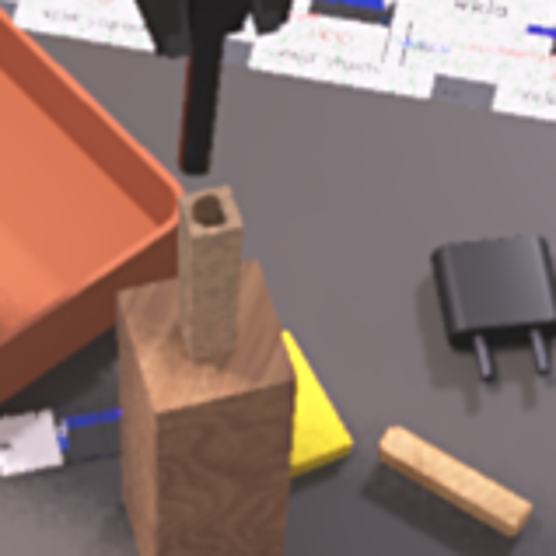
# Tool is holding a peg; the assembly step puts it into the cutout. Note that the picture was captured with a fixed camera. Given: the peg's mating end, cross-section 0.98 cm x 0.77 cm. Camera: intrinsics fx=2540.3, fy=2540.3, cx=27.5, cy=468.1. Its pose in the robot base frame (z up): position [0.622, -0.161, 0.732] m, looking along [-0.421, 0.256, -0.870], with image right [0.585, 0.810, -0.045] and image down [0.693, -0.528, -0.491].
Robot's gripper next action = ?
Tilt the peg's top 3.0° left, pivoting on its tip. Roll it 2.3° counterclockwise, as seen from its top. Shift the peg 4 mm right and 5 mm to the near side. Then push it straight in.
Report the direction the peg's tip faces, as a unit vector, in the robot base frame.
[-0.01, -0.06, -1.00]
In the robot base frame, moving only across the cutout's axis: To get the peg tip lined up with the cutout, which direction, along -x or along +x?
+x
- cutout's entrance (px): x=210, y=211
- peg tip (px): x=195, y=162
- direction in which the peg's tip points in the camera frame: [-0.01, 0.51, 0.86]
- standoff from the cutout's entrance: 15 mm
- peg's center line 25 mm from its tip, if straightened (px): x=197, y=102
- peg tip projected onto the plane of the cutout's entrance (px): x=195, y=195
